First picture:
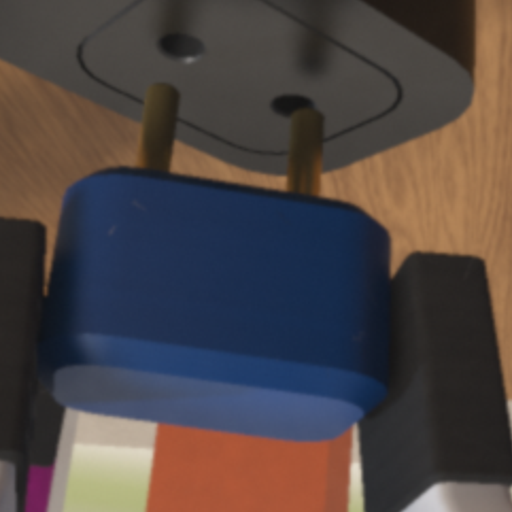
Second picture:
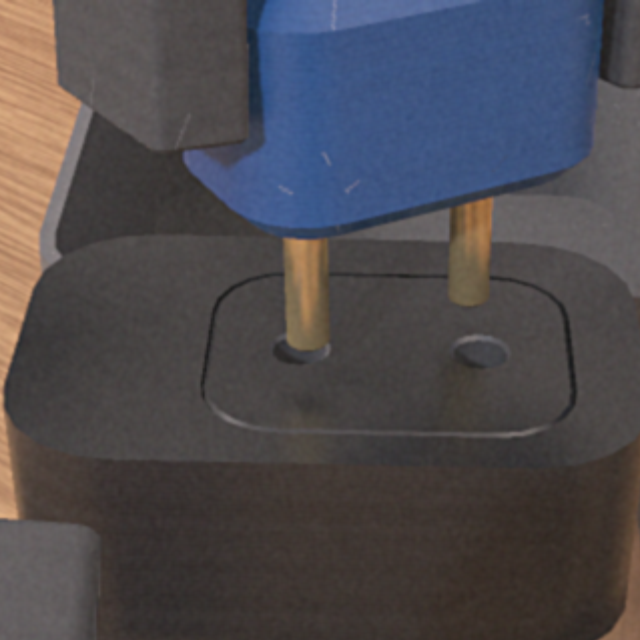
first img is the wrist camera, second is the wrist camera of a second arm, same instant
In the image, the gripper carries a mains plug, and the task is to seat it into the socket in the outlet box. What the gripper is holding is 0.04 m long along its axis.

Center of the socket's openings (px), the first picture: [239, 78]
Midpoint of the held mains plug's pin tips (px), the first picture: [236, 102]
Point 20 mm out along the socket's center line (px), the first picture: [223, 218]
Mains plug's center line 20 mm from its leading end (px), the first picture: [221, 242]
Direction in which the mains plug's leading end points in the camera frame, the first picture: [0.10, -0.90, 0.43]
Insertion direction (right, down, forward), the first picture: [0.11, -0.92, 0.38]
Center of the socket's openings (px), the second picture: [389, 349]
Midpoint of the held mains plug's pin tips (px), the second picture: [390, 321]
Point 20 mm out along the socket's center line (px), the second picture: [393, 179]
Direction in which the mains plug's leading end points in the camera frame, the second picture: [0.00, 0.81, 0.59]
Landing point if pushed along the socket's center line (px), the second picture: [389, 350]
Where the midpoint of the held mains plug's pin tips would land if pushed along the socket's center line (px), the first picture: [239, 78]

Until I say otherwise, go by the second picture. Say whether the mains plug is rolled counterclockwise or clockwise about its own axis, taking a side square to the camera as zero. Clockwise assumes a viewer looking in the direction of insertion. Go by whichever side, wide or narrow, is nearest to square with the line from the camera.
Counterclockwise

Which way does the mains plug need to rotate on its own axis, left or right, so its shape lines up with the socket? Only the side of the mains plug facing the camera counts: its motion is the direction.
Left

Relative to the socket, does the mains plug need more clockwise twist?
Yes.

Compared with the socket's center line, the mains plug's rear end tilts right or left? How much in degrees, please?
1.1° left

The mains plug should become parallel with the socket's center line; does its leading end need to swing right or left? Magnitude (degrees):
1.1° left
